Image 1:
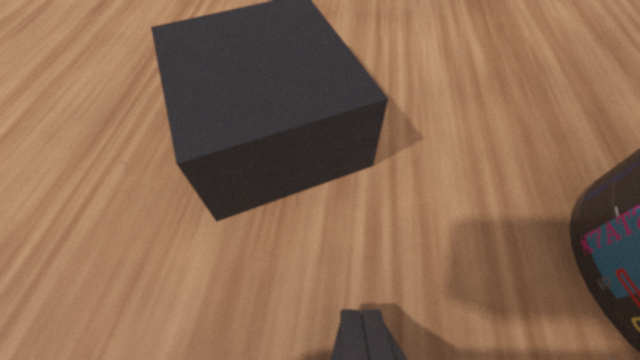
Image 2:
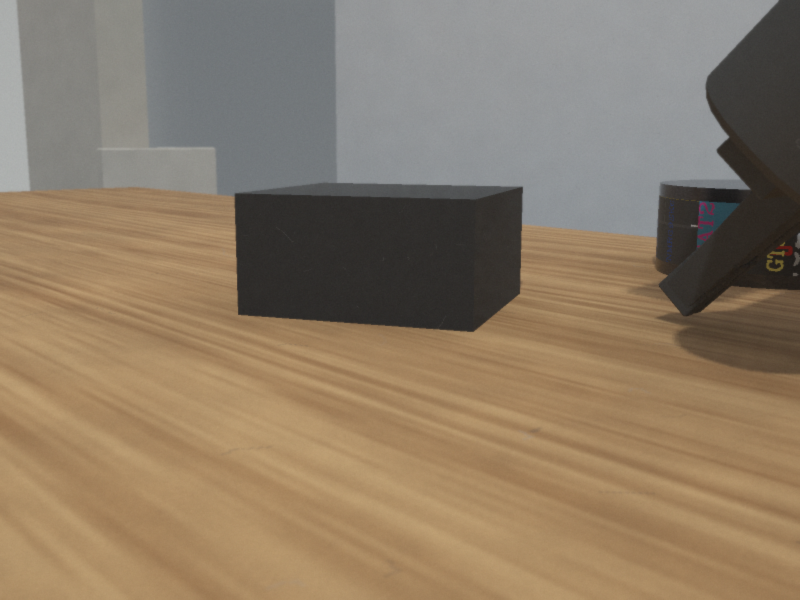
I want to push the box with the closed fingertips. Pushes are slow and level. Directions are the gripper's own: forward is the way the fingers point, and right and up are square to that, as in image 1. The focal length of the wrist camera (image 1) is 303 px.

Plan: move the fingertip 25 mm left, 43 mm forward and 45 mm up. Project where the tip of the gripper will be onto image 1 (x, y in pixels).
[287, 155]

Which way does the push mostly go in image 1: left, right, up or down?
up

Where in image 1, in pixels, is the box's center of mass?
[264, 98]

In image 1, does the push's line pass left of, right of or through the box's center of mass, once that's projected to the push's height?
Through it

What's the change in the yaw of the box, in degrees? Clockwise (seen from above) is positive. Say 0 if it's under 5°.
0

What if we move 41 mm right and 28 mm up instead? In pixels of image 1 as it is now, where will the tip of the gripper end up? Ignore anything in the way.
[515, 234]

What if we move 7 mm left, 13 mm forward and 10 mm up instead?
[333, 274]
